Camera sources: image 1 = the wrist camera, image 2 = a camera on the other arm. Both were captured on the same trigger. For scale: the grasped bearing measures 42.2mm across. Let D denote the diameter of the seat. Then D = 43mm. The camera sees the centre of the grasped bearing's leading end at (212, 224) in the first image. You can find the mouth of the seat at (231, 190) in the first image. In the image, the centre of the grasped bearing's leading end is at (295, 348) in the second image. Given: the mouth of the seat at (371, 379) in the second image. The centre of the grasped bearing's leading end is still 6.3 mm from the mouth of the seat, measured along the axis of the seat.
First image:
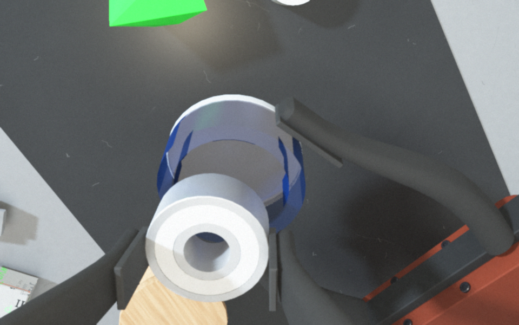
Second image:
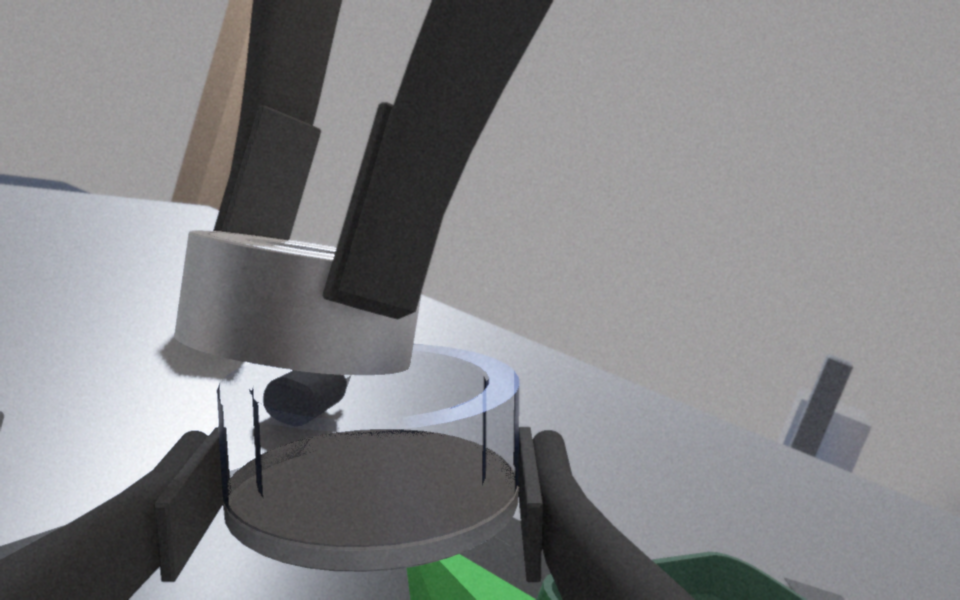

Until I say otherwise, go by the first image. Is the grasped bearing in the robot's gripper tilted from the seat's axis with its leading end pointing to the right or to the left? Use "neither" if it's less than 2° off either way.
neither
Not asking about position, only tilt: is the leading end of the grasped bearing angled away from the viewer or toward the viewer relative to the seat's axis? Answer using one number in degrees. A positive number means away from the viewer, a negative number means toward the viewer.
12
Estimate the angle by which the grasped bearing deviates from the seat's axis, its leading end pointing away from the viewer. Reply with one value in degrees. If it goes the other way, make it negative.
12
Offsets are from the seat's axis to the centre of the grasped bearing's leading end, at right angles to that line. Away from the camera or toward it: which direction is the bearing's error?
Away from the camera.
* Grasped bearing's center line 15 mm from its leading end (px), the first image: (208, 246)
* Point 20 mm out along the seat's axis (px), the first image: (227, 226)
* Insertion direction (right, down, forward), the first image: [0.02, -0.56, 0.83]
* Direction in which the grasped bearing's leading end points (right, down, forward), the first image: [0.01, -0.38, 0.92]
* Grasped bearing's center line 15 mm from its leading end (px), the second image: (307, 267)
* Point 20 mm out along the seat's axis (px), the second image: (368, 273)
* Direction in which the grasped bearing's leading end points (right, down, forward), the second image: [-0.17, 0.98, 0.08]
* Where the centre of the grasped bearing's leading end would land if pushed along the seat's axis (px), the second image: (296, 382)
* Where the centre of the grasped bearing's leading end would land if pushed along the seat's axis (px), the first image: (214, 213)
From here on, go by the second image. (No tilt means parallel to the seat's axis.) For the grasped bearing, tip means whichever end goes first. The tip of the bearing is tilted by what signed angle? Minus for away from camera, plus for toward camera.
+5°
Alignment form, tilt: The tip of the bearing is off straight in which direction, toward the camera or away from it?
The tip is off straight by 5° toward the camera.
